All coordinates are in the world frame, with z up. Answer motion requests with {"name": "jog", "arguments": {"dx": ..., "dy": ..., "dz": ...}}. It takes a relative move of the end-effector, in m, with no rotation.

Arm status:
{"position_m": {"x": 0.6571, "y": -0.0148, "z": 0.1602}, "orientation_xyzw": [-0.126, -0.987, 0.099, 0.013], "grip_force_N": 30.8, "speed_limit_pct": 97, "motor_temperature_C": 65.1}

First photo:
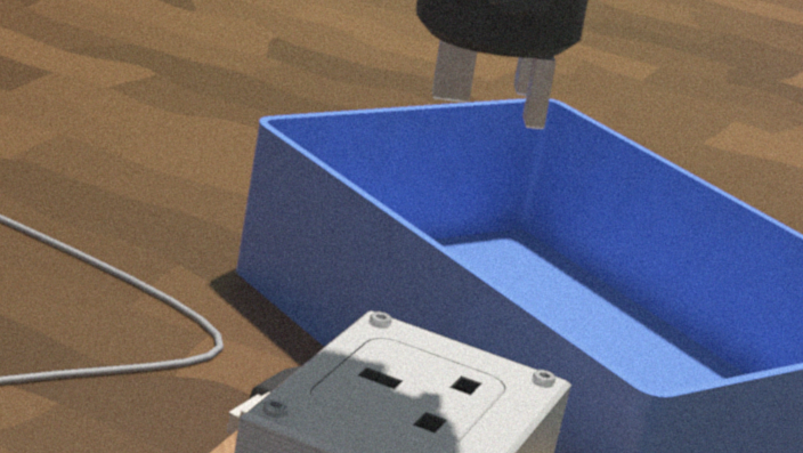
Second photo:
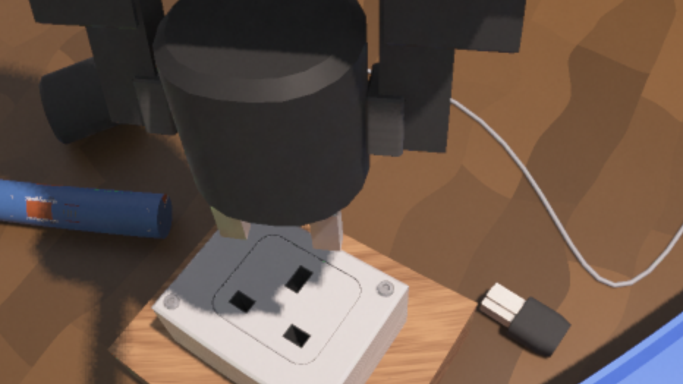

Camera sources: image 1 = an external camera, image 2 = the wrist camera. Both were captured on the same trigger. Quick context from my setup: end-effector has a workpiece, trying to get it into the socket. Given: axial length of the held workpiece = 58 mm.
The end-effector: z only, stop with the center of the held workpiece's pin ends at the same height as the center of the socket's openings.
{"name": "jog", "arguments": {"dx": 0.0000, "dy": 0.0000, "dz": -0.0665}}
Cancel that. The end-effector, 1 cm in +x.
{"name": "jog", "arguments": {"dx": 0.0100, "dy": 0.0000, "dz": 0.0000}}
